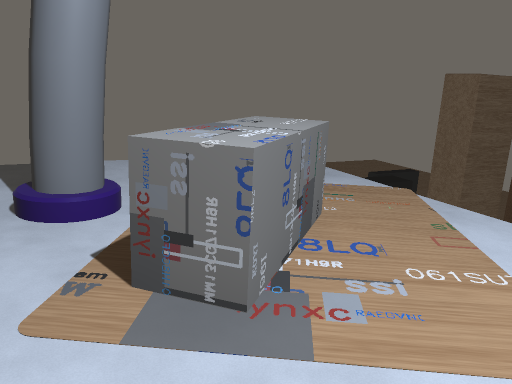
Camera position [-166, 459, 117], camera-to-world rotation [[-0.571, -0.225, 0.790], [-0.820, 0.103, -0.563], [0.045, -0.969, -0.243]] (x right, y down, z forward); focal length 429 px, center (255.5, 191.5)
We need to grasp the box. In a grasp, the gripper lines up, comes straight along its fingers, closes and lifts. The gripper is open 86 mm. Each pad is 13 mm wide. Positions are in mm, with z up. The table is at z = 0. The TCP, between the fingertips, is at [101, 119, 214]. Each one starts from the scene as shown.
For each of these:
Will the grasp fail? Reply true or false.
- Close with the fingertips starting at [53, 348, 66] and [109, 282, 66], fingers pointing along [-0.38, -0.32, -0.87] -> true
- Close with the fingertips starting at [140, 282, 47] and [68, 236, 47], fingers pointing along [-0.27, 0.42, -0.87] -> false
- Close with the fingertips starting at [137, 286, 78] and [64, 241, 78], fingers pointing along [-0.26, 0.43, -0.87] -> false
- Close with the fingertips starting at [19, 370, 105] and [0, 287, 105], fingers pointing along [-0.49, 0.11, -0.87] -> true
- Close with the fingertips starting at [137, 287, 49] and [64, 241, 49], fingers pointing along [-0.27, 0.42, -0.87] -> false
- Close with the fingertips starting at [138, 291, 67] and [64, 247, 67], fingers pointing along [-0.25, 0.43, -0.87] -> false
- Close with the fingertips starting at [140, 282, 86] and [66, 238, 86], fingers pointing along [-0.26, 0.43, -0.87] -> false
